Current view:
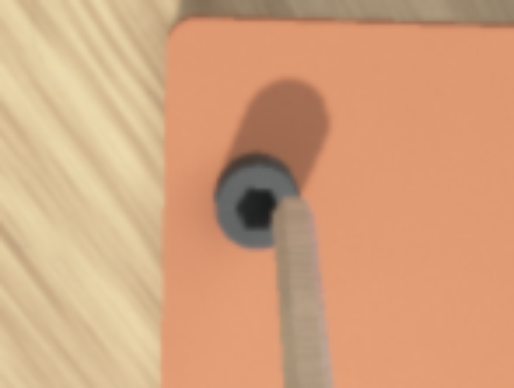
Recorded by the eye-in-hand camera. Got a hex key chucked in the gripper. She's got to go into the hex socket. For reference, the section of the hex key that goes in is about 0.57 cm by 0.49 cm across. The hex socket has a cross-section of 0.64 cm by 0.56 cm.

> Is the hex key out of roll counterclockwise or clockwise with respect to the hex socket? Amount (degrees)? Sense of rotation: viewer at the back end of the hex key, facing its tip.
Counterclockwise, 2 deg

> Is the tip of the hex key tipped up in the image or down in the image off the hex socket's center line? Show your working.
Tip at [293, 213]
30 mm back along its center line: [304, 340]
If it were straight, that would be at [312, 277]
The difference has a component of 65.8 px down in the image
At about 8.33 px/mm, that's 65.8 / 8.33 = 7.9 mm
Its back end leans asin(7.9 / 30) = 15° that way, so its tip points up in the image
So: Up

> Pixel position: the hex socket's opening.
[258, 208]

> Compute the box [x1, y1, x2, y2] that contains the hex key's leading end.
[273, 196, 312, 229]

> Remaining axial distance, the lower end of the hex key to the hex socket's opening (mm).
Can't tell exactly from nearly end-on: probably 0 to 15 mm. A side view would help.

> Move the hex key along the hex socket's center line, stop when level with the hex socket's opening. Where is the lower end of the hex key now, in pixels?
[287, 194]
